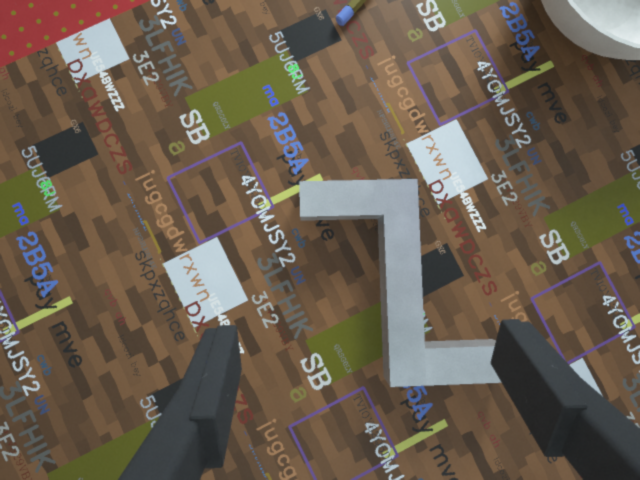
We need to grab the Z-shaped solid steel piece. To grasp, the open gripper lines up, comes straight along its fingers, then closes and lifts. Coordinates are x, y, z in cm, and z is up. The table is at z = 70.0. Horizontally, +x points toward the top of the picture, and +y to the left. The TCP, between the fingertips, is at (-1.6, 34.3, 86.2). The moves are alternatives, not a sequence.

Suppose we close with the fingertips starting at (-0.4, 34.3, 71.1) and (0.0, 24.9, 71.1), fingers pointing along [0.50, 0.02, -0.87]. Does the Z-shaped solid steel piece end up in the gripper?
Yes

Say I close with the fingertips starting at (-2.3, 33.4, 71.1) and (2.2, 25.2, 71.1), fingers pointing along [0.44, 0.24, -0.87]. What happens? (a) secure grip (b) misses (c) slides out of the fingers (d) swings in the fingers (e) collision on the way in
d

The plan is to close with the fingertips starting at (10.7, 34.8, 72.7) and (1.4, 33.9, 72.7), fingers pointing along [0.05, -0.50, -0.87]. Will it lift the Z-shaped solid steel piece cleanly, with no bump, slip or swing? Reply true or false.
false

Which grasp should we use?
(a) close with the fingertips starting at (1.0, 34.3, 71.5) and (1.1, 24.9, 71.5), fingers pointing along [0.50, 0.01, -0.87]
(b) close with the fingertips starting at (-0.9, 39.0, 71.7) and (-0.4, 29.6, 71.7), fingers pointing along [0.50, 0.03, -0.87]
(a)

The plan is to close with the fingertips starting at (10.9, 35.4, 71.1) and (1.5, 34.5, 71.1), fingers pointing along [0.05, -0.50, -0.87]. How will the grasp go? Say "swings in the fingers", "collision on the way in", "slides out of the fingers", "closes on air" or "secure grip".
swings in the fingers

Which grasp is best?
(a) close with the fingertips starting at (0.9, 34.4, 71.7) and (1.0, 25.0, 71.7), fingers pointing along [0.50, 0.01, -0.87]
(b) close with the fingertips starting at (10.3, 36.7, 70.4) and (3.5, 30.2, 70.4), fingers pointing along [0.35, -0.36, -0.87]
(a)

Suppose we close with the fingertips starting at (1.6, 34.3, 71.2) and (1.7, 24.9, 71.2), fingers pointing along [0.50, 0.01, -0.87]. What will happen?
It's held firmly, and lifts cleanly.

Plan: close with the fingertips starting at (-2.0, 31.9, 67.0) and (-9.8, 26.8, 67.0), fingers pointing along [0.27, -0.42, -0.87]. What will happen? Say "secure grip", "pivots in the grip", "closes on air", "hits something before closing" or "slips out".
hits something before closing
